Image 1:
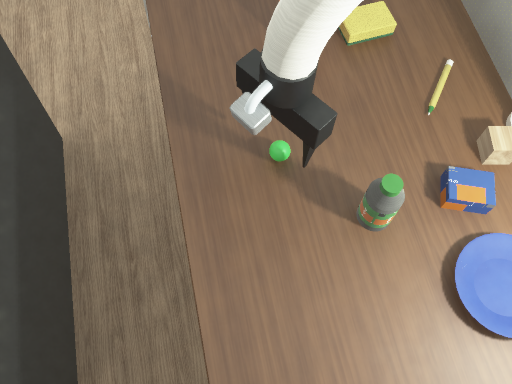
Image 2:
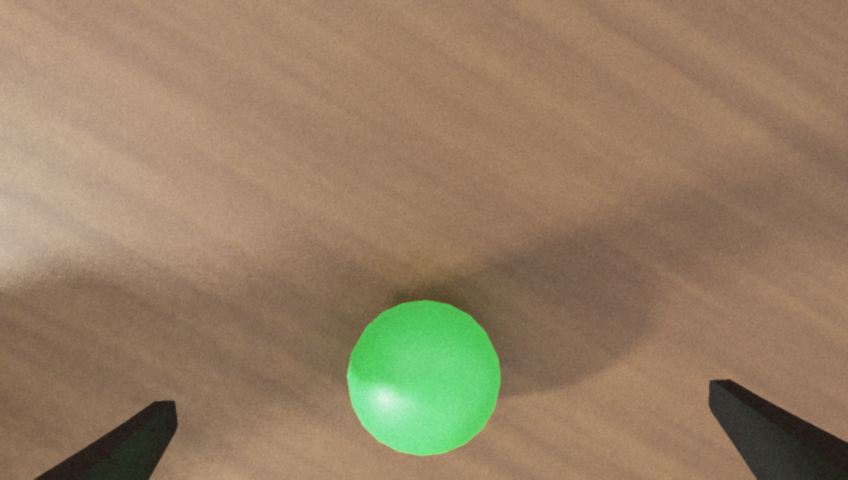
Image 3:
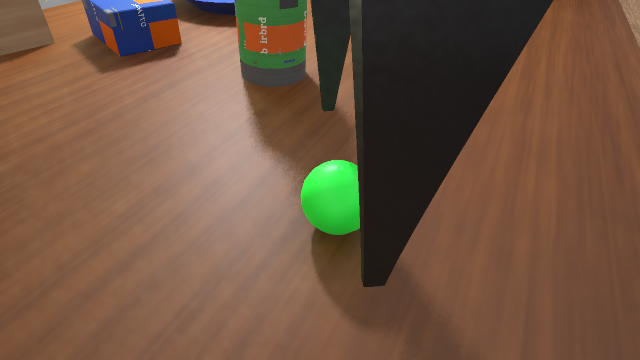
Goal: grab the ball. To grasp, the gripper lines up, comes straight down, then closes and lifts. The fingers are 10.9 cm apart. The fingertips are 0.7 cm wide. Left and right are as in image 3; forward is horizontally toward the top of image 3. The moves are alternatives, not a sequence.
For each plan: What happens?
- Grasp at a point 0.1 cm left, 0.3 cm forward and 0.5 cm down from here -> It slips out of the fingers as they lift.
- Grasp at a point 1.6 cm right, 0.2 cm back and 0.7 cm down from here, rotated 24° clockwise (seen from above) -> The fingers miss it, and close on air.
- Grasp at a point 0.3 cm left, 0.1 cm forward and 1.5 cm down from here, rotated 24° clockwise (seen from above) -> It's held firmly, and lifts cleanly.
